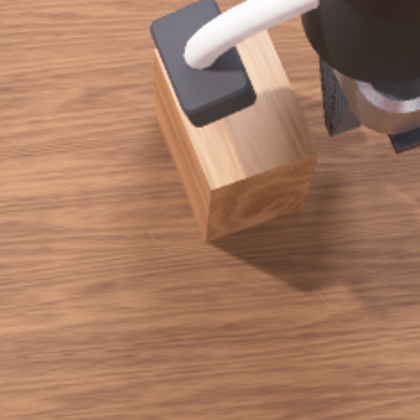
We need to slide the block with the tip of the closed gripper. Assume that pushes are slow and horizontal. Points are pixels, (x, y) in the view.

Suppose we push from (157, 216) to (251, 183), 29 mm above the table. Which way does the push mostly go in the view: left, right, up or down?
right

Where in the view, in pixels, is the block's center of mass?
(231, 131)

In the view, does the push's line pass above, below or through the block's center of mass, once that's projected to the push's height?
Below it

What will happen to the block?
It slides, and turns counterclockwise by about 35° (seen from above).
